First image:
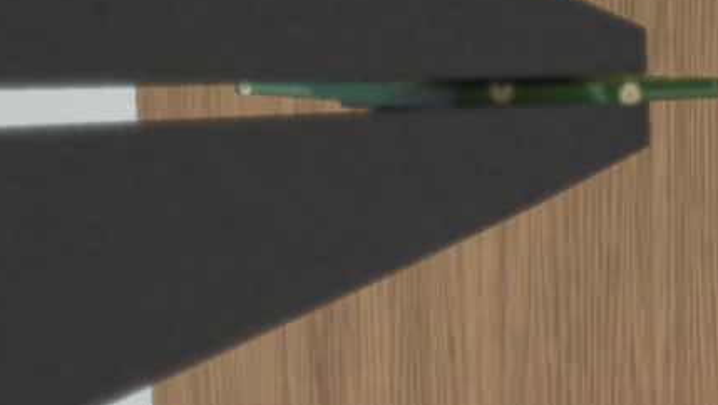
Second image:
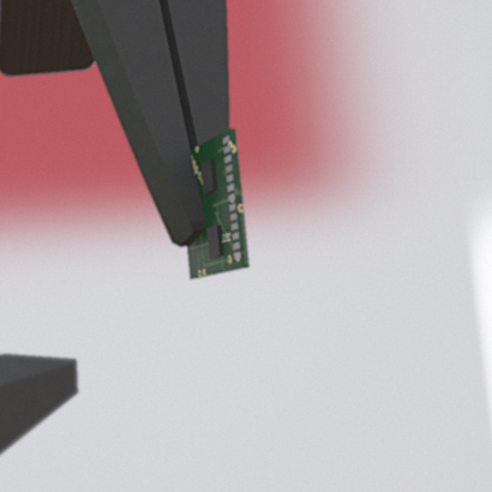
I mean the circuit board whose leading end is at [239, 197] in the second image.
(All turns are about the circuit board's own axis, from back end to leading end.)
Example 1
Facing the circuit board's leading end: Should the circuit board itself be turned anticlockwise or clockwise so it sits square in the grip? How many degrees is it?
0°
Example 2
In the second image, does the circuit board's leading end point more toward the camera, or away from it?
toward
